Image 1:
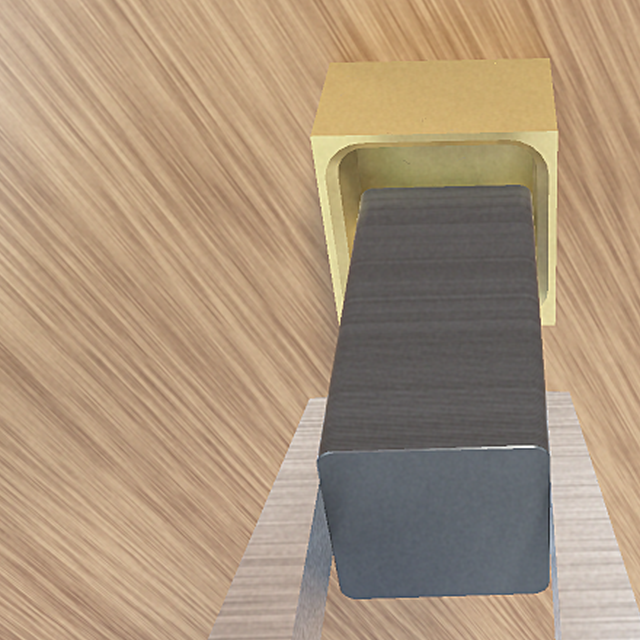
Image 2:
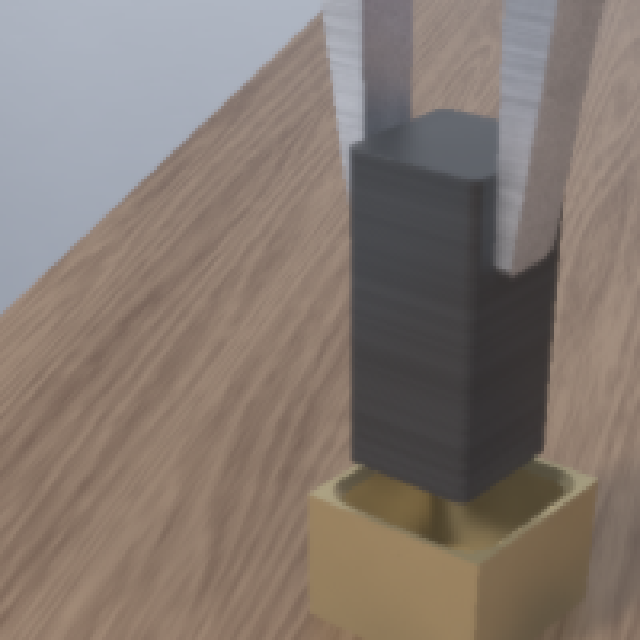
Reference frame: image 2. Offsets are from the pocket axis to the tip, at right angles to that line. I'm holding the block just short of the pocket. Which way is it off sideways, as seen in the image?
Left.
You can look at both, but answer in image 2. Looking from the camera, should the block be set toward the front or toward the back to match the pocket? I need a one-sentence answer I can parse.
It should be set toward the front.
